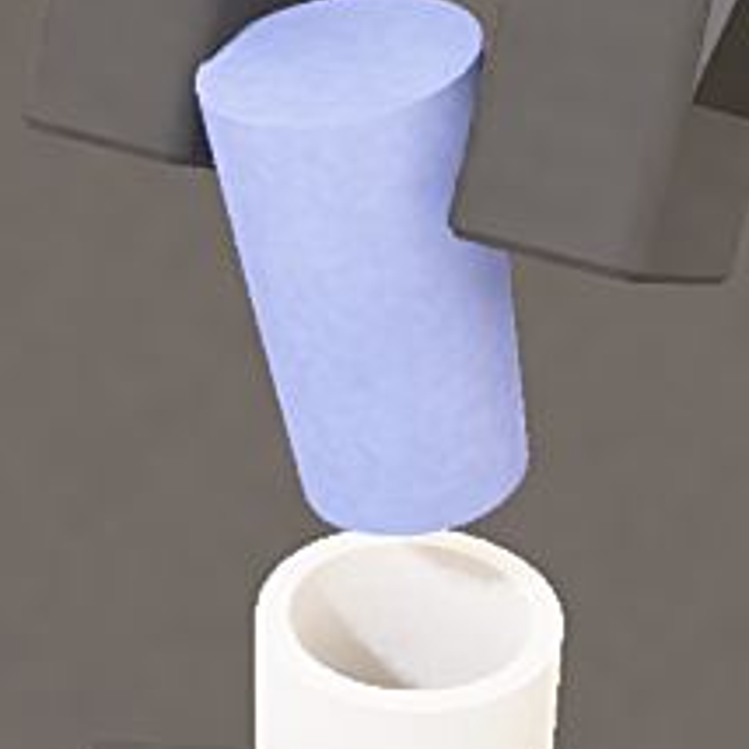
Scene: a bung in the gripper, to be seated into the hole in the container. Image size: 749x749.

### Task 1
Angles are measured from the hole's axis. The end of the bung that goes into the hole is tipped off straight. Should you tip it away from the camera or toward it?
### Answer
toward
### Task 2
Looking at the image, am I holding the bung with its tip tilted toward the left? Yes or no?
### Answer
No
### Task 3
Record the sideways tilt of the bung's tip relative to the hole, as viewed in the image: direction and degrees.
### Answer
Right, 11°
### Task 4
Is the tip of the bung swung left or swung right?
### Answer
It's swung right.
